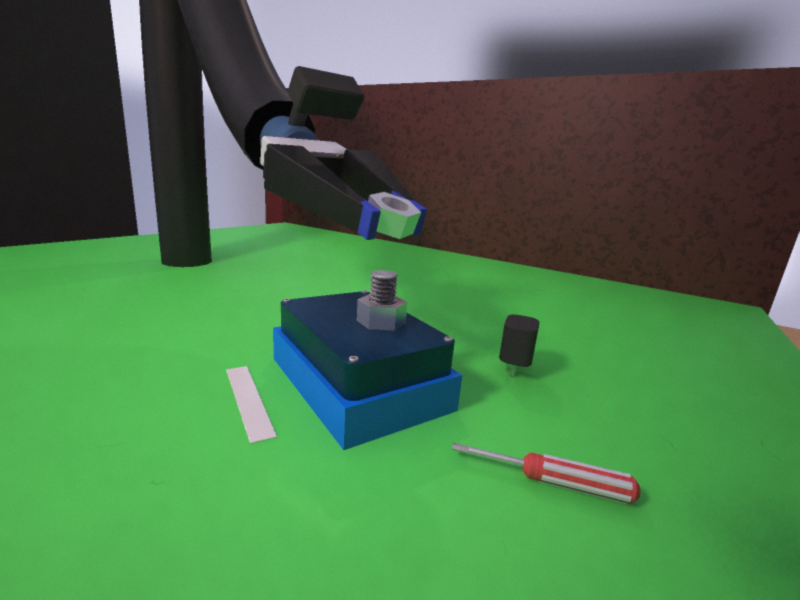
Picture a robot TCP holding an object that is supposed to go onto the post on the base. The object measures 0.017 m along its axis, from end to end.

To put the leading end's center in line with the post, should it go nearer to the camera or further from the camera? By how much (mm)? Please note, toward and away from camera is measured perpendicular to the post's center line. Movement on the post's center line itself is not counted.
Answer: Hard to tell from this view: probably between 12.0 mm nearer and 1.0 mm further. I'd look again from closer, or from another side.
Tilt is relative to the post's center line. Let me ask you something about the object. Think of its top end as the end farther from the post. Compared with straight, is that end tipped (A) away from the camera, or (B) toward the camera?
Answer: B
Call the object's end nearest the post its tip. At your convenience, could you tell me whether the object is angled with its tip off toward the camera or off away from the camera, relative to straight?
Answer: Away
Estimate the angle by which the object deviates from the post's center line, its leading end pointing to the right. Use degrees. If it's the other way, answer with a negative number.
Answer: -14.2
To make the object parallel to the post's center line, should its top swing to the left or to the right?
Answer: Left
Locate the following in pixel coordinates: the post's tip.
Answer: (384, 273)
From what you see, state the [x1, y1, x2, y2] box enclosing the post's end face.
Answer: [372, 270, 396, 276]
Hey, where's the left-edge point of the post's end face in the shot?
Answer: (371, 272)
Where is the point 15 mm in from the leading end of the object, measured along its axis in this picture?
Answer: (394, 206)
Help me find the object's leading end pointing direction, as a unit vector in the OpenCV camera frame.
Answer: [-0.32, 0.79, 0.52]
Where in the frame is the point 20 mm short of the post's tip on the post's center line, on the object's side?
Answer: (386, 246)
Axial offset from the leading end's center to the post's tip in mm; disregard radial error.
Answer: 34.0 mm
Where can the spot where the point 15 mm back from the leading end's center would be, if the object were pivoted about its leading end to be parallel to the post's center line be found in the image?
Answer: (389, 204)
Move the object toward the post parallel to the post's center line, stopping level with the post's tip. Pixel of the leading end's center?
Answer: (385, 272)
